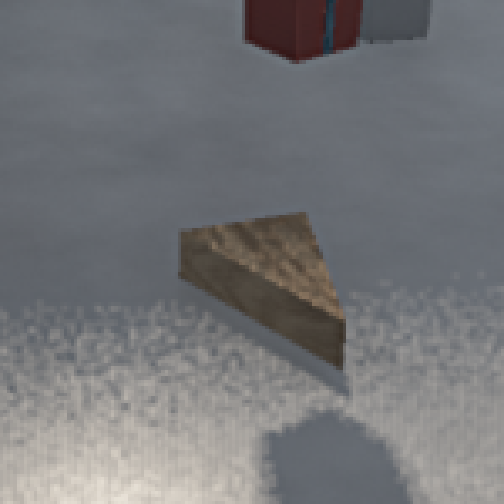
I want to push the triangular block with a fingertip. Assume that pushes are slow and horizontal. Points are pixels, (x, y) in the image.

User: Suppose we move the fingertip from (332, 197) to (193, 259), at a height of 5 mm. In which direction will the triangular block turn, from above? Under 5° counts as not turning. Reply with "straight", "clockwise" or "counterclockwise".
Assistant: counterclockwise
